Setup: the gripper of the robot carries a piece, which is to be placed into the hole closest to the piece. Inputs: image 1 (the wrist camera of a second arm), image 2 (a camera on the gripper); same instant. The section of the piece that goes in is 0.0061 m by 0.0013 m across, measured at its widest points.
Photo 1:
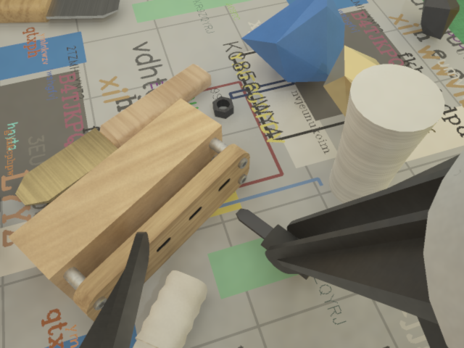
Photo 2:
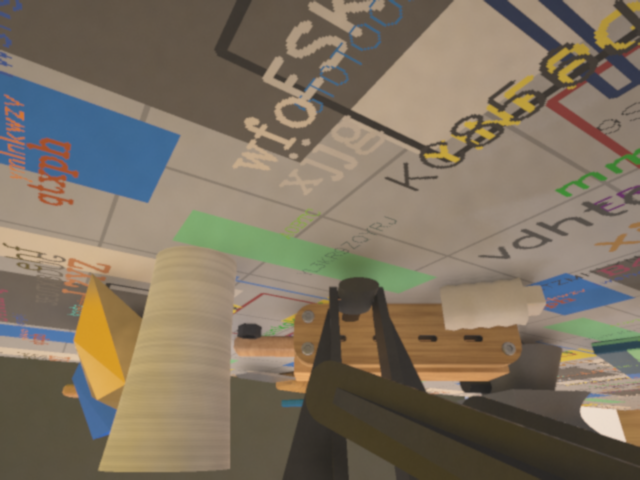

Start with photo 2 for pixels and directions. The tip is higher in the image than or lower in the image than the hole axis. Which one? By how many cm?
higher, 0.4 cm
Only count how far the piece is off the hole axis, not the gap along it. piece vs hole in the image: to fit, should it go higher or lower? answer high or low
low
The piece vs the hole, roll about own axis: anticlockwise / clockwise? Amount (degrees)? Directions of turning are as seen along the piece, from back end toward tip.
0°
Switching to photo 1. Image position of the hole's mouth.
(224, 184)
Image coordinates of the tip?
(238, 211)
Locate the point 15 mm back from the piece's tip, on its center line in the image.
(268, 233)
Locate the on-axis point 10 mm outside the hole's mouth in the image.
(243, 198)
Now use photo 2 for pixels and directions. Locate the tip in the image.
(349, 321)
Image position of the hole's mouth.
(336, 338)
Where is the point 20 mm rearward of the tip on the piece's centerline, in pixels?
(354, 303)
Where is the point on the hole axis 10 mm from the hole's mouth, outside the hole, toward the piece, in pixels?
(338, 331)
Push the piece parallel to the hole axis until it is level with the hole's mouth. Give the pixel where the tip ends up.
(347, 329)
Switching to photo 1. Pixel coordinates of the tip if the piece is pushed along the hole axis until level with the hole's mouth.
(217, 196)
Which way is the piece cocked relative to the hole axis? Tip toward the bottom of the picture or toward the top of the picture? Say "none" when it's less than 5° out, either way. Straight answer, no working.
none
